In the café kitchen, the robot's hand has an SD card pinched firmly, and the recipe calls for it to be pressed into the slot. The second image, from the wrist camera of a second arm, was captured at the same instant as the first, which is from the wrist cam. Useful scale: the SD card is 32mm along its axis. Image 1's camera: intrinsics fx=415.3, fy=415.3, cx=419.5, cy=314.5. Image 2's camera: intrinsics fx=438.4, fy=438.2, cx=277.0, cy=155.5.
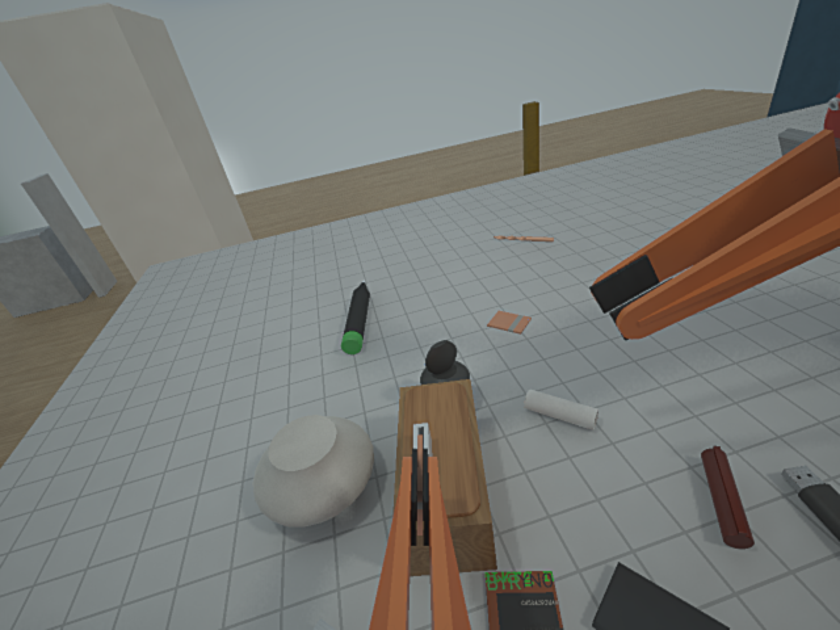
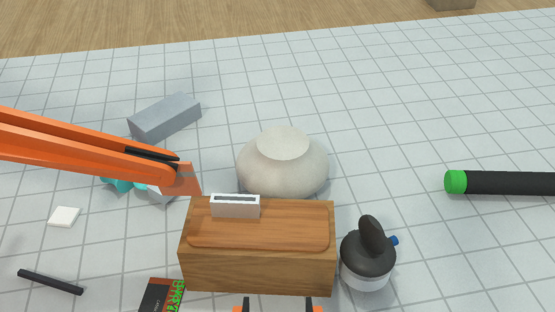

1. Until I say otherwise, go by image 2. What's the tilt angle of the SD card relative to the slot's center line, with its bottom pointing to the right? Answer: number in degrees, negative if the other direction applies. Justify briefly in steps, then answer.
Bottom at (182, 194)
10 mm back along its center line: (178, 185)
If it were straight, that would be at (179, 183)
The difference has a component of 1.6 px to the left
At about 1.76 px/mm, that's 1.6 / 1.76 = 0.9 mm
Its top leans asin(0.9 / 10) = 5° that way, so its bottom points to the right
So: +5

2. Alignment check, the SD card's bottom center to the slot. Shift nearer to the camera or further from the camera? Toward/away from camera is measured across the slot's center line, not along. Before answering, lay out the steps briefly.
Image 2: bottom at (182, 194), slot at (234, 198)
Image 1: bottom at (420, 506), slot at (420, 447)
Let g be the gap along the axis, d the offset away from image 2's camera, and s the offset to the right in image 2
s ≈ -30.2 mm
In image 2 it looks 5.8 mm out along the axis: 0.67 g + 0.74 d + 0.06 s = 5.8
In image 1 it looks -6.2 mm across the axis (right is positive): -1.0 d - 0.09 s = -6.2
Solving: g = 1.5 mm, d = 8.9 mm
So: nearer

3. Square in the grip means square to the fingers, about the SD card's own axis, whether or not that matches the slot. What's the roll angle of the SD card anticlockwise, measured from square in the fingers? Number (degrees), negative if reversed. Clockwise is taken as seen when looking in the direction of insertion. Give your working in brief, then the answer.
Across its bottom, its midline runs from (162, 194) to (202, 194)
Square in the fingers, that would run from (162, 194) to (202, 194)
So it's rolled about 0°
So: 0

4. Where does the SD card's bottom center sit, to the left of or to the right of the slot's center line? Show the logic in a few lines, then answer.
Bottom at (182, 194), slot at (234, 198)
Gap along the axis ≈ 1.4 mm
Pushed straight in, it lands at (182, 196)
Its miss has a component of 51.0 px to the left
Scale that way ≈ 1.69 px/mm
Offset = 51.0 / 1.69 = 30.2 mm
So: left

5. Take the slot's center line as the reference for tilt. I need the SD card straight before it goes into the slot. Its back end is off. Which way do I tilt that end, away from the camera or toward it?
Away from the camera.

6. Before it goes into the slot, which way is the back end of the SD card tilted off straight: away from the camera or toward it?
The back end is tilted 8° toward the camera.
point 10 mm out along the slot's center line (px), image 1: (417, 433)
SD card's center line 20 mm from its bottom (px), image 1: (420, 479)
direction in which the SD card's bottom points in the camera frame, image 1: [0.00, 0.80, 0.59]
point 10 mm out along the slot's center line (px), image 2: (233, 187)
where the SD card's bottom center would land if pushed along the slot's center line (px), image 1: (420, 508)

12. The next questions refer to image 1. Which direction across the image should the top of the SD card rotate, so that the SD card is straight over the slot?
Left

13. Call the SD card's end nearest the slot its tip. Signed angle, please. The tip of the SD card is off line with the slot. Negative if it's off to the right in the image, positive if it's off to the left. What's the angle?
8°
